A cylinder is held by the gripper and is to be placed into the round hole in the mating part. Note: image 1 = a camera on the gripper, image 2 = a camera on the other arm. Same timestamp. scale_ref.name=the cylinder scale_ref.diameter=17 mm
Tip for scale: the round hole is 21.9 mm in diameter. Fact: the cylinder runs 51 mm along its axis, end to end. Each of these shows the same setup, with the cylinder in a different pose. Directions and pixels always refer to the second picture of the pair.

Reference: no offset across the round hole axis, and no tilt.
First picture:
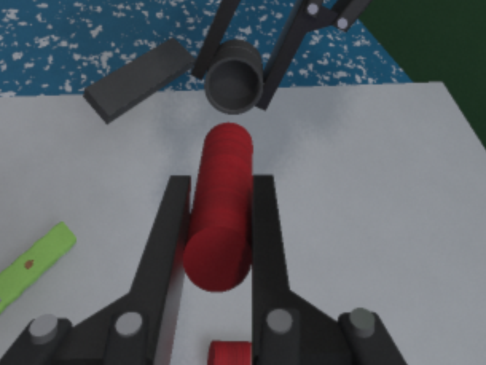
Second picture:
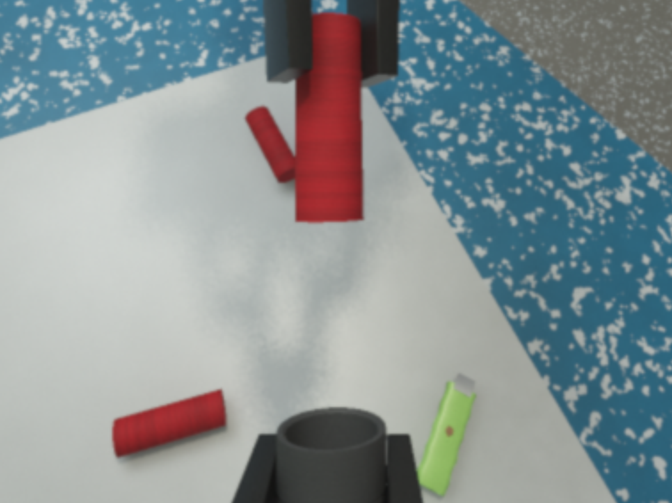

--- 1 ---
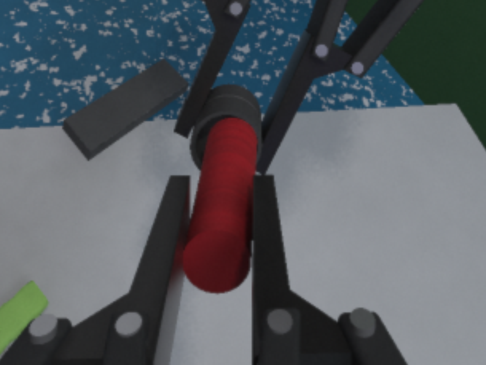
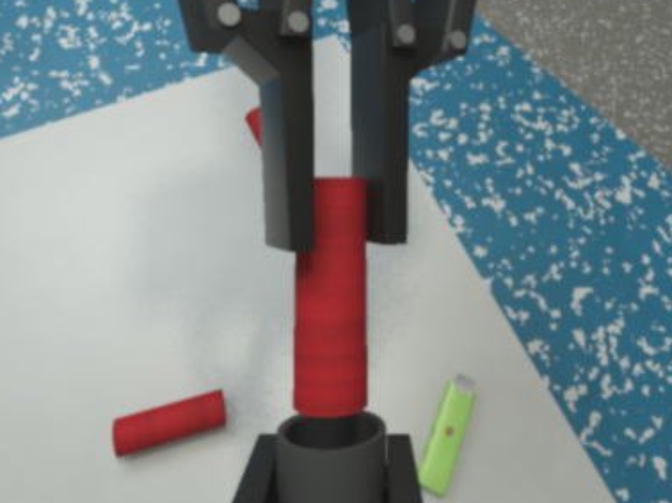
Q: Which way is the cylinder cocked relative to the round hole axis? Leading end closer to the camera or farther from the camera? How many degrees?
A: 3° closer
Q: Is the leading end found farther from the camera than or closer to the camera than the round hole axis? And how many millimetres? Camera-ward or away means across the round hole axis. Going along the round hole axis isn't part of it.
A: 6.3 mm closer
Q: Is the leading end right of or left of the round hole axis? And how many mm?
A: 0.2 mm left
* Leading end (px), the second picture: [330, 404]
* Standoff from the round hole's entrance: 7.3 mm

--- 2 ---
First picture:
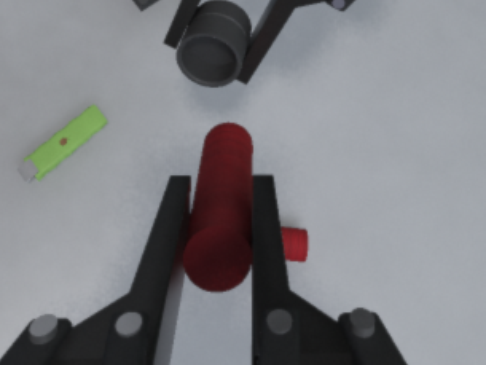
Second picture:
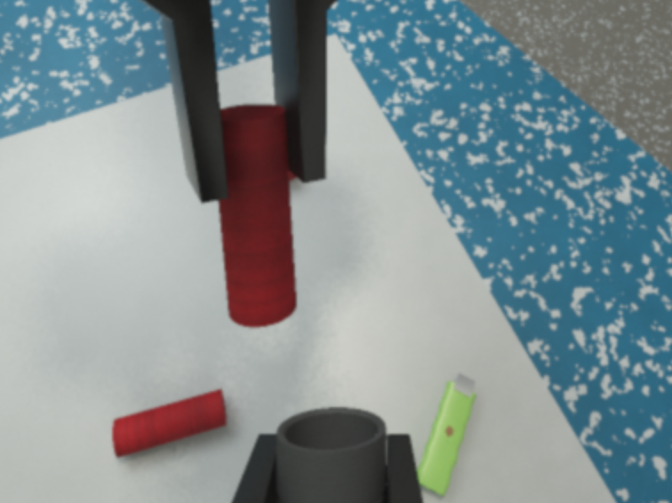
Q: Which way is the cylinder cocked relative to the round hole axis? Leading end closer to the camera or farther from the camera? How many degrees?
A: 21° farther
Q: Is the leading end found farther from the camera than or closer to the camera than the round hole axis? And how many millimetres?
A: 7.8 mm farther
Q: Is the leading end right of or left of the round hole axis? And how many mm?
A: 16.5 mm left
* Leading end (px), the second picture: [263, 307]
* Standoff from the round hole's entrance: 26.5 mm

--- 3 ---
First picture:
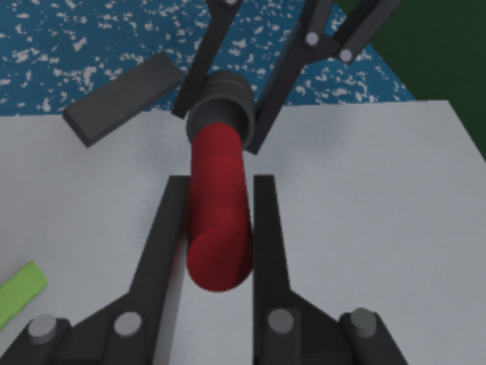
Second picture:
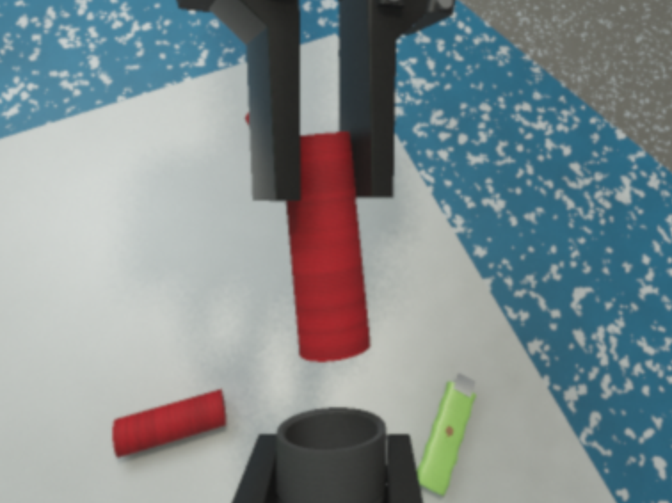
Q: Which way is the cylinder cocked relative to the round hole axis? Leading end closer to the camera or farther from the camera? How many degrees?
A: 2° farther
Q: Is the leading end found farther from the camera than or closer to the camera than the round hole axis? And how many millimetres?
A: 2.4 mm closer
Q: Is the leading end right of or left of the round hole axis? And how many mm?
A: 1.0 mm right
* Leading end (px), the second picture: [335, 349]
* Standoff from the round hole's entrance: 18.1 mm

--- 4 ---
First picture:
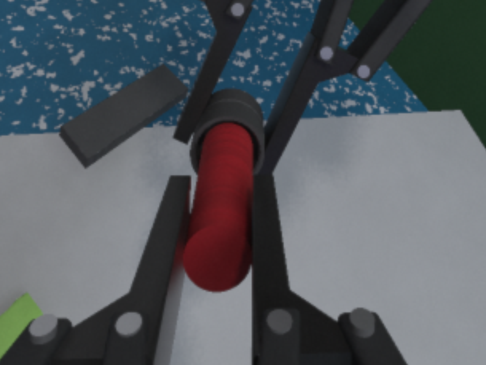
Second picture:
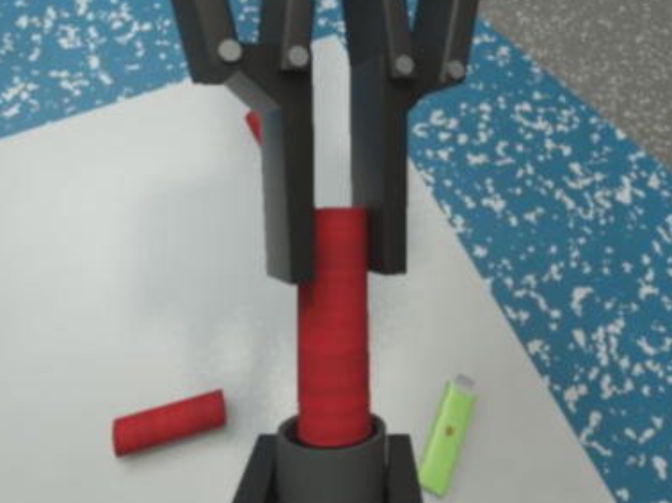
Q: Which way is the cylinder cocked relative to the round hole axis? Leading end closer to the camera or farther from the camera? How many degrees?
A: 0°
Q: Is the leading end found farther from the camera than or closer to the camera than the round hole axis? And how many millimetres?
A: 1.9 mm closer
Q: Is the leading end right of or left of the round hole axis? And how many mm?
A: 0.6 mm right
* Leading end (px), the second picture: [334, 429]
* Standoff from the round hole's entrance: 0.2 mm
